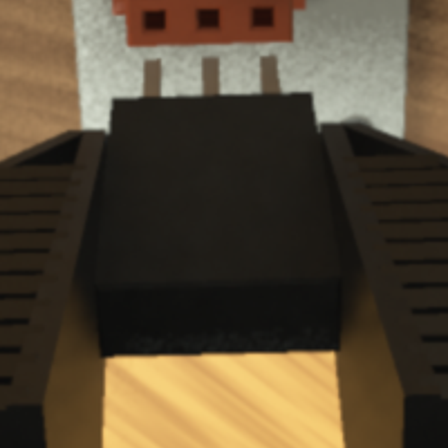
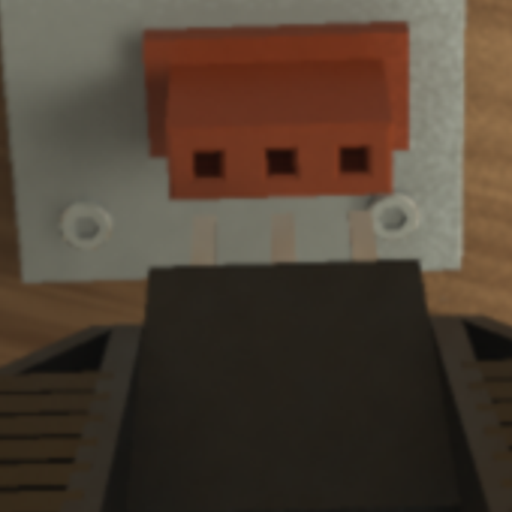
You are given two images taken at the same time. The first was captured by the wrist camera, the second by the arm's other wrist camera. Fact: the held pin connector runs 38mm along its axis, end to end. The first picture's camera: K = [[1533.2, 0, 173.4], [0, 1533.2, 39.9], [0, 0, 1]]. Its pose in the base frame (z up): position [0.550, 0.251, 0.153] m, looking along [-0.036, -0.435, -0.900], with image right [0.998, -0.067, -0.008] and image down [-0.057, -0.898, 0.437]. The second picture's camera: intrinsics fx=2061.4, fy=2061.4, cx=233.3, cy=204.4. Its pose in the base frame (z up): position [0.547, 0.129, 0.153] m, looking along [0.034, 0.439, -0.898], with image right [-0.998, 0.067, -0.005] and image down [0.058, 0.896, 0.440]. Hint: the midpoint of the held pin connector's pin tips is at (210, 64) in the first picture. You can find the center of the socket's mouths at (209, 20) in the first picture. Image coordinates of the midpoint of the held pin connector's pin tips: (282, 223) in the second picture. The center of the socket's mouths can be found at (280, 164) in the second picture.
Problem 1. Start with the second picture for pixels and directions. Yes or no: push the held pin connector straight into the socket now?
Yes. It's lined up and straight, so push it straight in.

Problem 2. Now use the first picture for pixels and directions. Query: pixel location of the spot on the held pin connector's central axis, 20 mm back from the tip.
(214, 183)

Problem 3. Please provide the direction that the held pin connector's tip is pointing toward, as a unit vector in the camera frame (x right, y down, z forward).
[0.01, -0.44, 0.90]

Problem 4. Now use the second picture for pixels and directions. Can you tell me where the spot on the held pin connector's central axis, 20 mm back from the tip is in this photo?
(287, 380)

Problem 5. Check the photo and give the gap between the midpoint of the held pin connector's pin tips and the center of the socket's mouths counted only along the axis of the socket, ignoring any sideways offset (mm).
9.3

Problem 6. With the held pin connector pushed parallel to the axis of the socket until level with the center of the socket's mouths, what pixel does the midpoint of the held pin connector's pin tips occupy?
(280, 163)

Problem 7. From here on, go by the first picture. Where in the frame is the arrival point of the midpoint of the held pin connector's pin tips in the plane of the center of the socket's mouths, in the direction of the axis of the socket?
(209, 20)

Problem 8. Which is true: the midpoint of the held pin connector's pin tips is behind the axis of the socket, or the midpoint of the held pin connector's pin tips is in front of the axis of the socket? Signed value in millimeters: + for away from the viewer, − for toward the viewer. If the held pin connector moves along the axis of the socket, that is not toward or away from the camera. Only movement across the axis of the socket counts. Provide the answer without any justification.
0.0

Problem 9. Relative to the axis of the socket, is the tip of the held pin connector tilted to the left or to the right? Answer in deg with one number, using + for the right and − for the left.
0
